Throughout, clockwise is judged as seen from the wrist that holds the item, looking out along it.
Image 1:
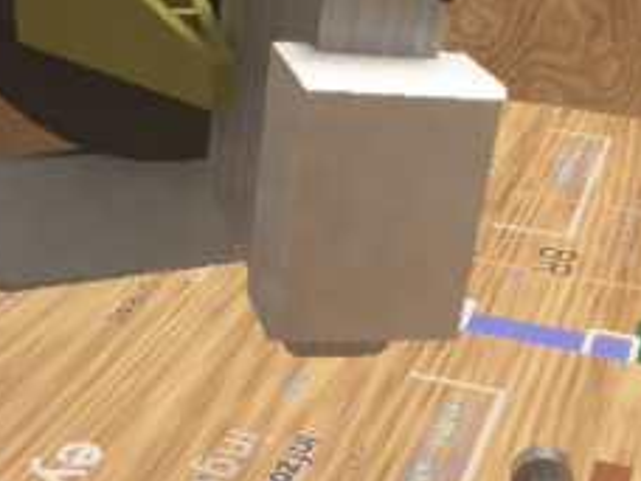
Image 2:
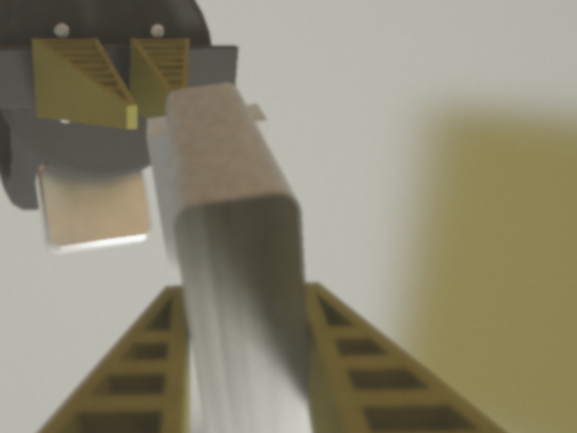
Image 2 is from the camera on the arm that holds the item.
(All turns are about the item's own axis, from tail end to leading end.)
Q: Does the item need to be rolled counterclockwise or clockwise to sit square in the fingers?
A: clockwise
